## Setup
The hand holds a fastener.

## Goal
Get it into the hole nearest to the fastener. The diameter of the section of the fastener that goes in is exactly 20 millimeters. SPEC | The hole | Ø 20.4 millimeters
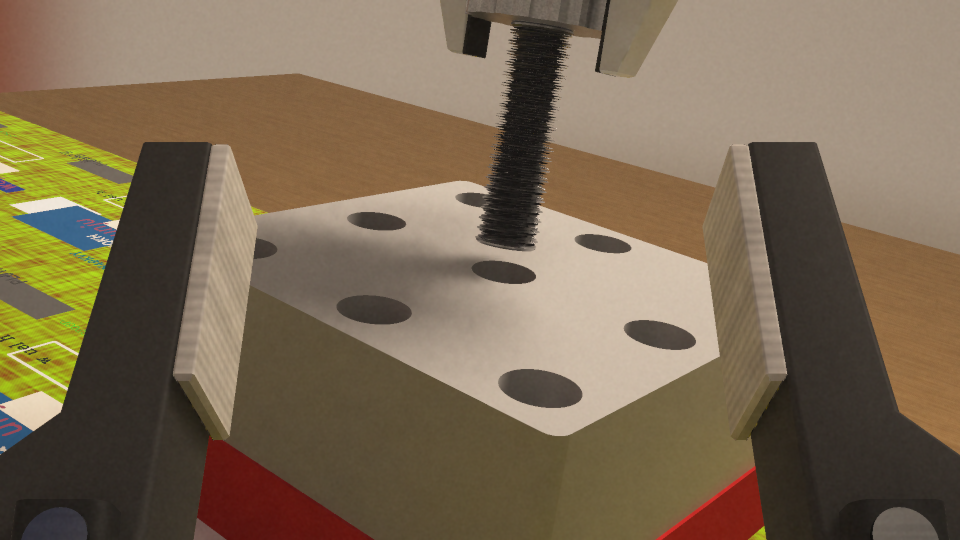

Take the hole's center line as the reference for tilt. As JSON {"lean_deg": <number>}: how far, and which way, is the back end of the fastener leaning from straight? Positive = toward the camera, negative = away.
{"lean_deg": -10}

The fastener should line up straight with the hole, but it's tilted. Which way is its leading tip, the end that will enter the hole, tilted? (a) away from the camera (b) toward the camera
b

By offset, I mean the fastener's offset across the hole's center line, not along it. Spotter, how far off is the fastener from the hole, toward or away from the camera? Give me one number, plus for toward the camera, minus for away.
-4.9 mm

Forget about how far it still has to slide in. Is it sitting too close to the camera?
No

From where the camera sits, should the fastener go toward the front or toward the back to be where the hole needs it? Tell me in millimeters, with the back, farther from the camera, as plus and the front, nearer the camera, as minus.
-4.9 mm

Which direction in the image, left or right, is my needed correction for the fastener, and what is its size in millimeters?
Right, 0.7 mm

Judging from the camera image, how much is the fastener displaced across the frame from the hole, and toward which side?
0.7 mm toward the left

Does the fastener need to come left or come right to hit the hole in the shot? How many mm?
Right, 0.7 mm
